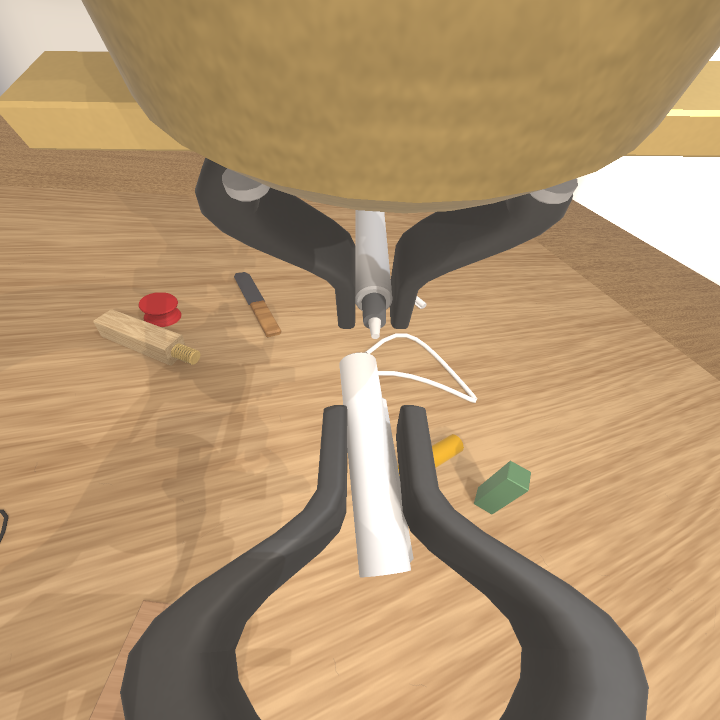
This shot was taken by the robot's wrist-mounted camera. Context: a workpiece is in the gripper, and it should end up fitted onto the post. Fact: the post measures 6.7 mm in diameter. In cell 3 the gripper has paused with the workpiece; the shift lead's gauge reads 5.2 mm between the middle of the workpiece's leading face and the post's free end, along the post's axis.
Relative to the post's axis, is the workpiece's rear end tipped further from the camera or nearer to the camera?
Further
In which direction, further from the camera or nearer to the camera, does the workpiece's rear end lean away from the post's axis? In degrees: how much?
Further, 4°
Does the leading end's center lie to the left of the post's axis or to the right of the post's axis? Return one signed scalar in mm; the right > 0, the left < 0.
-4.6
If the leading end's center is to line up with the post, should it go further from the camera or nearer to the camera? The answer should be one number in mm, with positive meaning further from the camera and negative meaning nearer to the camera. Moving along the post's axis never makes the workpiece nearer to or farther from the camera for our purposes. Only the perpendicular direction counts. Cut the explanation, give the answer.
-3.7
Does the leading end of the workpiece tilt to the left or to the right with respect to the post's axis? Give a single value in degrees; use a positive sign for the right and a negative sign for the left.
-6
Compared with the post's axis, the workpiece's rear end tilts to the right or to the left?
Right
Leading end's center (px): (357, 361)
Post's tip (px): (375, 336)
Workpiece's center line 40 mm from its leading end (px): (381, 544)
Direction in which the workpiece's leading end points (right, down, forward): [-0.11, -0.84, 0.52]
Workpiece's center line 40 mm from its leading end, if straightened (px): (357, 545)
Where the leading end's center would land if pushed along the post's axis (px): (357, 345)
